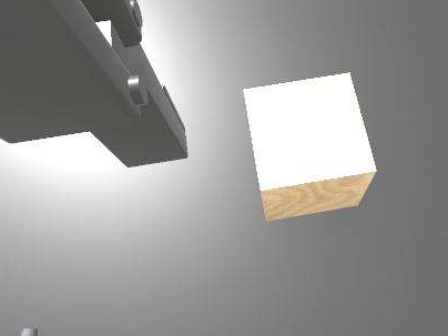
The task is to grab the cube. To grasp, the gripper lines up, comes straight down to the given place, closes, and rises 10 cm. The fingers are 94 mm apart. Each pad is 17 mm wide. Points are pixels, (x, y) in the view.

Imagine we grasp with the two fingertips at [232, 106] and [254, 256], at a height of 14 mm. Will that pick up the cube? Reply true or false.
false
